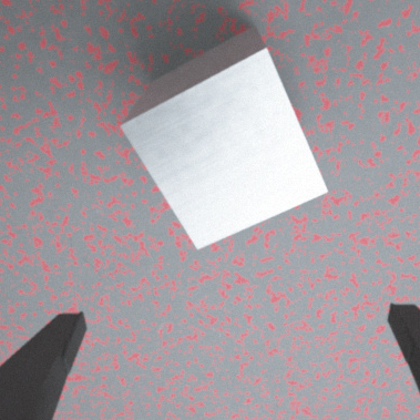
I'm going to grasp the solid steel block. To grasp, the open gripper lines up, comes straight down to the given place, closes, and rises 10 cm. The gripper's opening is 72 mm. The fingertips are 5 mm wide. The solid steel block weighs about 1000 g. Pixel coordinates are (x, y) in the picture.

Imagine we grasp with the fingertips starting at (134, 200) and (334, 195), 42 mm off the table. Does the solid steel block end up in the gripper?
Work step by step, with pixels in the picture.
Way in: clear.
The fingers overlap it by 20 mm from their tips.
They meet a corner or a slope.
That's too steep for friction to hold.
Answer: No.
